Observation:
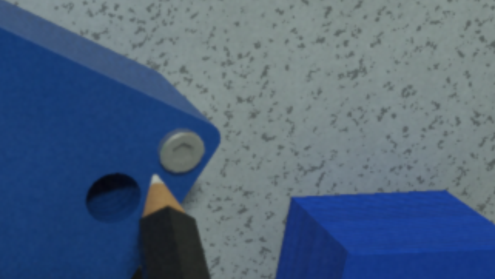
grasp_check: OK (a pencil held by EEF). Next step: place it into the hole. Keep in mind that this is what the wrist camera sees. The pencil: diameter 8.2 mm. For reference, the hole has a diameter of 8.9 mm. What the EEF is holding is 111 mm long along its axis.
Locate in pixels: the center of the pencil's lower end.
(155, 177)
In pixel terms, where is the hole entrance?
(113, 198)
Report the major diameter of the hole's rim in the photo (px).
57
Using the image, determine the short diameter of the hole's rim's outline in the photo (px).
48
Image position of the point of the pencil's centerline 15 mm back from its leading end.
(164, 226)
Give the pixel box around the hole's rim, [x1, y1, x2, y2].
[85, 172, 140, 223]
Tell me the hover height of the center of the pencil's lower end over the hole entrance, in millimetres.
9.7
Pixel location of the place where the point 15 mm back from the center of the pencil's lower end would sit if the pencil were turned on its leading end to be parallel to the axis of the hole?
(187, 220)
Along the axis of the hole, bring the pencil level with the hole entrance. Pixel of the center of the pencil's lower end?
(137, 153)
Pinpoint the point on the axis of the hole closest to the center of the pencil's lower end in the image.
(128, 224)
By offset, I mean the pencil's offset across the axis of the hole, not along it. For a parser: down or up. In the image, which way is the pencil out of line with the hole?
up
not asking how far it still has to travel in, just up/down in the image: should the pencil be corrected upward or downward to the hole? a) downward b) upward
a
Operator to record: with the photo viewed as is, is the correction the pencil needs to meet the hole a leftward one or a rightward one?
Leftward
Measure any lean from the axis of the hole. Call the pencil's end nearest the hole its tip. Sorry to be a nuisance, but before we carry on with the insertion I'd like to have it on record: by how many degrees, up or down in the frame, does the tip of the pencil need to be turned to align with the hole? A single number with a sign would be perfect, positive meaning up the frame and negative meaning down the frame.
-4.0°
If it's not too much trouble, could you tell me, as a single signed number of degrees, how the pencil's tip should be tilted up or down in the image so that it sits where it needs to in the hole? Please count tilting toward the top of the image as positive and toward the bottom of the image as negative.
-4.0°
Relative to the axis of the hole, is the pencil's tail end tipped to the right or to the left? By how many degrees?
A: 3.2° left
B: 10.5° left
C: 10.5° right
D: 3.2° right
B
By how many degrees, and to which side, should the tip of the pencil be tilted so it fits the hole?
10.5° to the left
